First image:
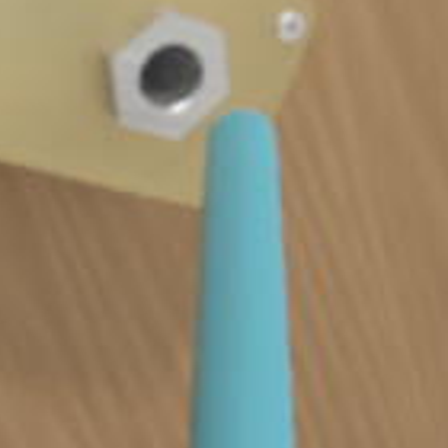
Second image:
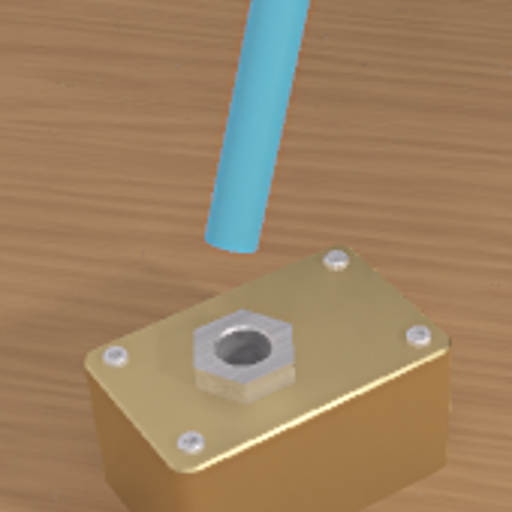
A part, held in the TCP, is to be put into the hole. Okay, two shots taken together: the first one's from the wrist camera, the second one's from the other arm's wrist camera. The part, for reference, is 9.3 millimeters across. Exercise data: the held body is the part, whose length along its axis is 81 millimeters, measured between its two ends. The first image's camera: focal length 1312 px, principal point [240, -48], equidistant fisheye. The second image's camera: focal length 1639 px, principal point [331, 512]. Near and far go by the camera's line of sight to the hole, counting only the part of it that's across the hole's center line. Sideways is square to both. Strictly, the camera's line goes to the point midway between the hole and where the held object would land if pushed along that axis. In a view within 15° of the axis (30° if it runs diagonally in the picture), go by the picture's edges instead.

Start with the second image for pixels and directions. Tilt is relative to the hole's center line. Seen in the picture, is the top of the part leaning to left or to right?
right
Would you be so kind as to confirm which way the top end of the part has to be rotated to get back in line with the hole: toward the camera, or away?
Toward
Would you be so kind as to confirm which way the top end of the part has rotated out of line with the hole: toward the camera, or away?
Away
